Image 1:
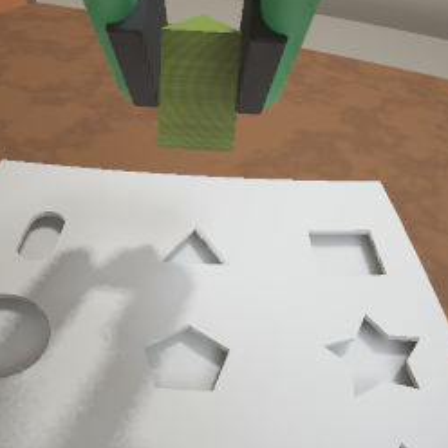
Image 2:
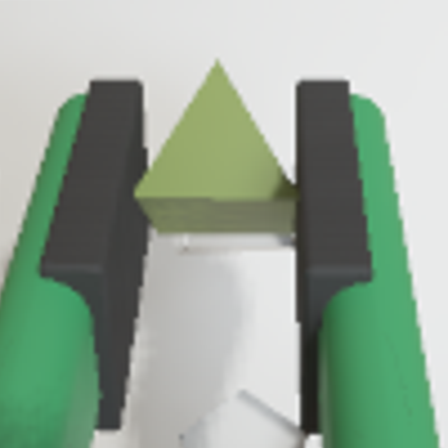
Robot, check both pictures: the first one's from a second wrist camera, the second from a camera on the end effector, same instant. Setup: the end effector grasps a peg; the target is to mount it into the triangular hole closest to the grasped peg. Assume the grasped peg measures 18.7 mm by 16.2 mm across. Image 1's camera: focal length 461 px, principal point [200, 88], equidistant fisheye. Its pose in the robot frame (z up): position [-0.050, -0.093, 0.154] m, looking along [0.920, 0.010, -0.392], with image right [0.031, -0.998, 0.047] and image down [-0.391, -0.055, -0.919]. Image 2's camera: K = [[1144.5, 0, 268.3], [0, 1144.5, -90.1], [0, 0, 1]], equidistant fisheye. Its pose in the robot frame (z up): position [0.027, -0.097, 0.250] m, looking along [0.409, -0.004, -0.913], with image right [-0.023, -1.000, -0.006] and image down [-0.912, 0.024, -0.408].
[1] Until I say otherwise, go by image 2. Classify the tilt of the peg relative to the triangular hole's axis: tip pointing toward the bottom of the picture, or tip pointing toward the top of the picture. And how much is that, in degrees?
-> 0°
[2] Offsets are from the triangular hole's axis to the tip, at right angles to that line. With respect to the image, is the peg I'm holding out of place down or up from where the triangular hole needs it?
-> down
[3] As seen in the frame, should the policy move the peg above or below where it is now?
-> Above
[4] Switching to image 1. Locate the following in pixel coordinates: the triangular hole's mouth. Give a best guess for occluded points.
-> [193, 248]
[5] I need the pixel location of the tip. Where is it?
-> [196, 139]
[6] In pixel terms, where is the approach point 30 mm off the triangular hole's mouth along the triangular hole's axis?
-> [197, 169]
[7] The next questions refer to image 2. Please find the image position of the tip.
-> [227, 196]
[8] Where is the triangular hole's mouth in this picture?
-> [239, 214]
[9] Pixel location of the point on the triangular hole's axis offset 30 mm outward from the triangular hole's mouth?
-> [233, 183]
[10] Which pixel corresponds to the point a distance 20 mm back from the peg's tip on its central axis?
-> [220, 168]
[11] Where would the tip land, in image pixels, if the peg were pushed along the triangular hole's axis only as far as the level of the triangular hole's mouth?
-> [237, 237]
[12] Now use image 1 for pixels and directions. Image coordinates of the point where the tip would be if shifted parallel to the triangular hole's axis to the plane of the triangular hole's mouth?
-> [191, 257]
